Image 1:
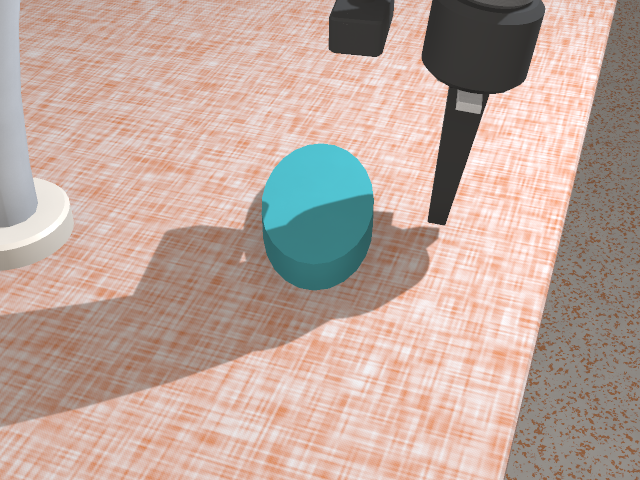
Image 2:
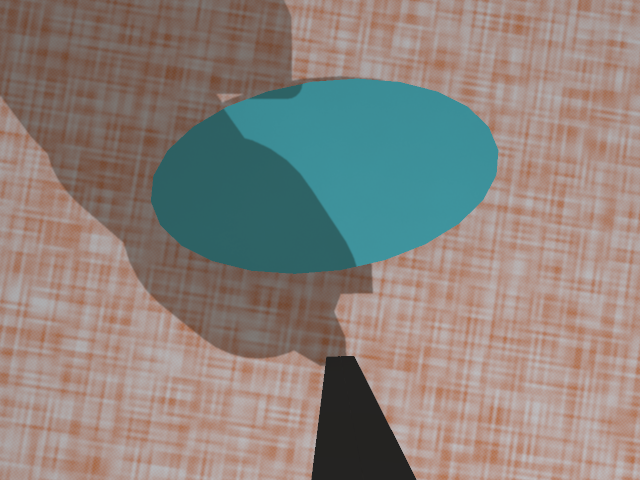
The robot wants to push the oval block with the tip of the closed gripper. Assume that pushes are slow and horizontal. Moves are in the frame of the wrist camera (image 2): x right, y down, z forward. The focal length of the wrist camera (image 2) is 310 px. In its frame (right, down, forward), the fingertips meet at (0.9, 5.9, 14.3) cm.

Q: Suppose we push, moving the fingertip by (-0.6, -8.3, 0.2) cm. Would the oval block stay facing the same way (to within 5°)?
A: Yes.
